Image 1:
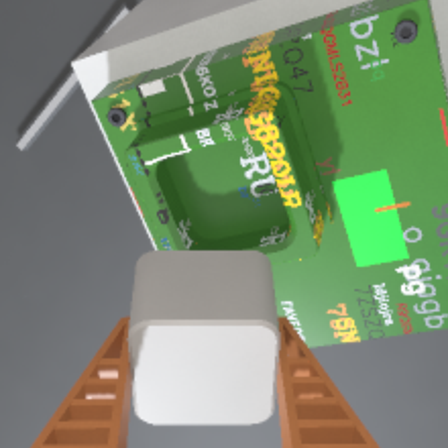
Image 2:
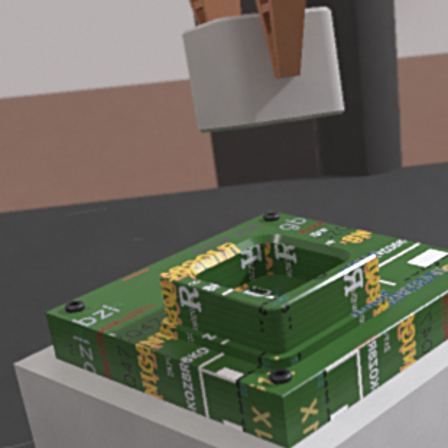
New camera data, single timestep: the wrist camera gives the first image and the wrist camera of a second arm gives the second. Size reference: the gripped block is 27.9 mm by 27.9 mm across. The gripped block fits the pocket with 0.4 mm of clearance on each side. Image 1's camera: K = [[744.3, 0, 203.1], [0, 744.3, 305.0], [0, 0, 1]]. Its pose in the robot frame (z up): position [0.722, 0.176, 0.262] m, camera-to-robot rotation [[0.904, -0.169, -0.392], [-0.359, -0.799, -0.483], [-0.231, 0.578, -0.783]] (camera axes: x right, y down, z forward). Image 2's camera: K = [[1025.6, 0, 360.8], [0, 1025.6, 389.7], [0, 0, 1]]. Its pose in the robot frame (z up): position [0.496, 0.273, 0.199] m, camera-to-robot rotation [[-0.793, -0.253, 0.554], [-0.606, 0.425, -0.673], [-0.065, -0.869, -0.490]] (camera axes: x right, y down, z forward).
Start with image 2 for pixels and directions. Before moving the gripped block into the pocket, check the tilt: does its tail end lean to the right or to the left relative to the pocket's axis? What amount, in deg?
Left, 3°
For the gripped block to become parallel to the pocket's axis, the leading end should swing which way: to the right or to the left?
Left
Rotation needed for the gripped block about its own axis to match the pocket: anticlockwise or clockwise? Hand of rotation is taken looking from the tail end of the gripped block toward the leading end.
Anticlockwise
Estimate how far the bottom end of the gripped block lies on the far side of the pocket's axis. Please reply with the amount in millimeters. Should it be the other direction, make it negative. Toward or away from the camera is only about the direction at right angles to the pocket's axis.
+5.4
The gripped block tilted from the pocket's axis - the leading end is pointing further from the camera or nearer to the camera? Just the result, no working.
Nearer
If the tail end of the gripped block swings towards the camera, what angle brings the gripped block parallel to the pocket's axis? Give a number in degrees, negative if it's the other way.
+14
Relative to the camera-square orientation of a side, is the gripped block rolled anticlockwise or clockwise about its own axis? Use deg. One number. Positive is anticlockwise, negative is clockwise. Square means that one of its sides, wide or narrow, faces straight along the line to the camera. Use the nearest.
+24
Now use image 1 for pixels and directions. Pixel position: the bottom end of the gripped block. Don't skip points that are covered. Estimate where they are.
(203, 301)
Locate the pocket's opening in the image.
(221, 203)
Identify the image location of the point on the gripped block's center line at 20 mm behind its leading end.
(204, 367)
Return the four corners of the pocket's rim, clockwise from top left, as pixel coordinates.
(147, 164), (258, 135), (295, 242), (189, 263)
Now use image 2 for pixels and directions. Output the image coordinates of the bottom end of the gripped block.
(270, 123)
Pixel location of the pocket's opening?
(269, 263)
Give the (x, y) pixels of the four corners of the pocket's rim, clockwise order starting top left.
(184, 272), (265, 234), (352, 254), (272, 296)
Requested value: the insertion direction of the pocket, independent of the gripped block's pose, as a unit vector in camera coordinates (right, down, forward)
[0.07, 0.87, 0.49]
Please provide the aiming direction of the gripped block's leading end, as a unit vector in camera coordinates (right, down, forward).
[0.14, 0.95, 0.27]
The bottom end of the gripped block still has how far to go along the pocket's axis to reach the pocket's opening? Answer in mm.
32.2 mm
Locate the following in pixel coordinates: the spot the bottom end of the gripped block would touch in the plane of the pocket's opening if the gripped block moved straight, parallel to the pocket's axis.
(284, 253)
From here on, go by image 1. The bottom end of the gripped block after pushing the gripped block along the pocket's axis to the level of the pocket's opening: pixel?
(234, 226)
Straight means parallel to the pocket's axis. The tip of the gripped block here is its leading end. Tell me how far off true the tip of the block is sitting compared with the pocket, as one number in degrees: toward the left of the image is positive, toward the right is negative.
14°
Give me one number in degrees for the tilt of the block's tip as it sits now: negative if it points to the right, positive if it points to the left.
+14°
